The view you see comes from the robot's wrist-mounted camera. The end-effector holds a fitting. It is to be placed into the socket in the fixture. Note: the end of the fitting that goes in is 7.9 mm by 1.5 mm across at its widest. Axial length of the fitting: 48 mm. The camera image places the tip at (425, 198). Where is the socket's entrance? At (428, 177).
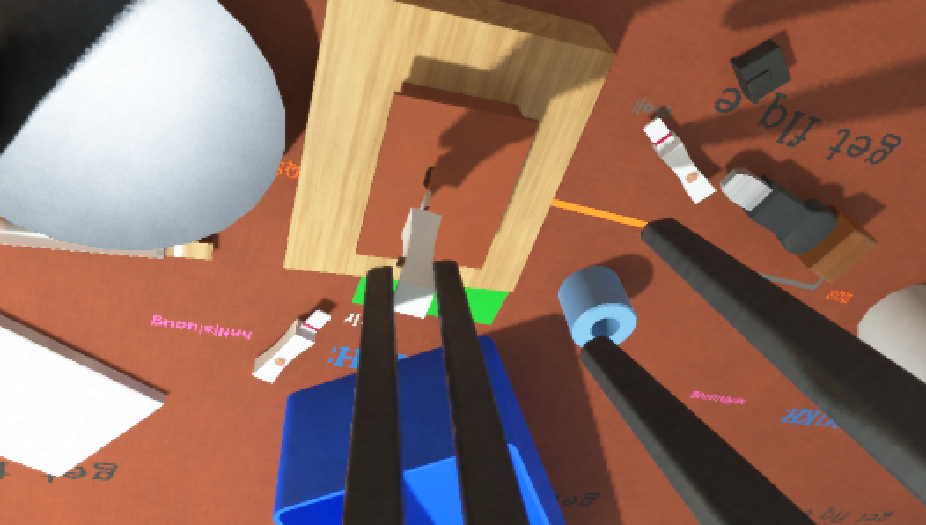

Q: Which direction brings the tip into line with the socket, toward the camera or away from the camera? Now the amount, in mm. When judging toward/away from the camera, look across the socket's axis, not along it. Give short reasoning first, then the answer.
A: Tip at (425, 198), socket at (428, 177)
Gap along the axis ≈ 3.7 mm
Pushed straight in, it lands at (424, 192)
Its miss has a component of 14.4 px away from the camera
Scale that way ≈ 2.43 px/mm
Offset = 14.4 / 2.43 = 5.9 mm
Answer: Toward, 5.9 mm
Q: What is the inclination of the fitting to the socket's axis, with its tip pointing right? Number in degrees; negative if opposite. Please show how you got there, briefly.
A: Tip at (425, 198)
30 mm back along its center line: (417, 256)
If it were straight, that would be at (433, 259)
The difference has a component of 15.3 px left
At about 3.45 px/mm, that's 15.3 / 3.45 = 4.4 mm
Its back end leans asin(4.4 / 30) = 8° that way, so its tip points right
Answer: 8
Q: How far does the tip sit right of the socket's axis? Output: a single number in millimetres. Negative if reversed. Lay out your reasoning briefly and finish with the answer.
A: Tip at (425, 198), socket at (428, 177)
Gap along the axis ≈ 3.7 mm
Pushed straight in, it lands at (424, 192)
Its miss has a component of 6.0 px left
Scale that way ≈ 3.0 px/mm
Offset = 6.0 / 3.0 = 2.0 mm
Answer: -2.0
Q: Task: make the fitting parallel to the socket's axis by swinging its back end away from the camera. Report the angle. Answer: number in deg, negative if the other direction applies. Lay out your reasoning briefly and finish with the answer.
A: Tip at (425, 198)
30 mm back along its center line: (417, 256)
If it were straight, that would be at (433, 259)
The difference has a component of 4.3 px toward the camera
At about 2.55 px/mm, that's 4.3 / 2.55 = 1.7 mm
Its back end leans asin(1.7 / 30) = 3° that way, so its tip points away from the camera
Answer: 3
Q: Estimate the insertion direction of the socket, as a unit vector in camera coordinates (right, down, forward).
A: [-0.16, -0.57, 0.81]
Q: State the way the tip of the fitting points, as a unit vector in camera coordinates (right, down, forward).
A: [-0.01, -0.54, 0.84]
